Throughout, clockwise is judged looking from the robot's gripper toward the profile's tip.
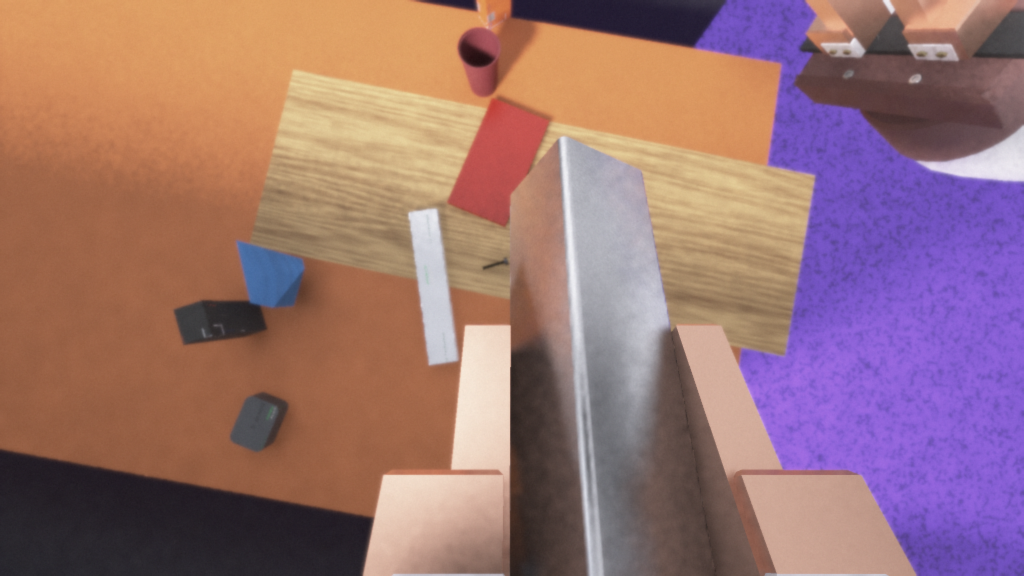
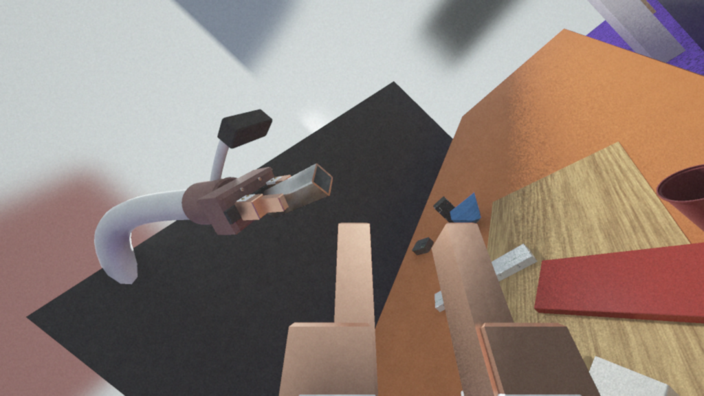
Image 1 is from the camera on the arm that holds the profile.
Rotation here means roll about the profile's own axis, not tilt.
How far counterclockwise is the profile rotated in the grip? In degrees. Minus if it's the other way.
-28
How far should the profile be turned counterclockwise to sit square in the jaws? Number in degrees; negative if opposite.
+28
